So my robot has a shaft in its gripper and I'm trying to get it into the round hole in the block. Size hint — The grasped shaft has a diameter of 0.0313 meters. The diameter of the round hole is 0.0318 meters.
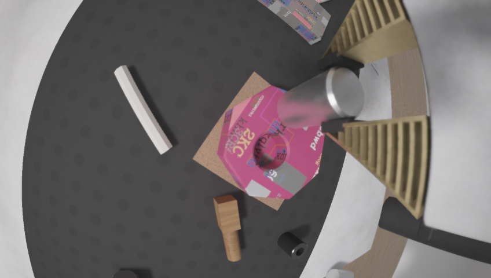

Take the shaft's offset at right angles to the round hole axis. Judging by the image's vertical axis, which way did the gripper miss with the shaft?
Up
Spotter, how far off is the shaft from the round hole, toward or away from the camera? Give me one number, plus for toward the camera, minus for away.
-16 mm
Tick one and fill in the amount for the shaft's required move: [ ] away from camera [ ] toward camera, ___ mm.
Toward camera, 16 mm
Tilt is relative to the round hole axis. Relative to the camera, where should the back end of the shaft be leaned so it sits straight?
Away from the camera
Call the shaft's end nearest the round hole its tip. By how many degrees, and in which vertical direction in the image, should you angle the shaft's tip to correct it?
2.1° up
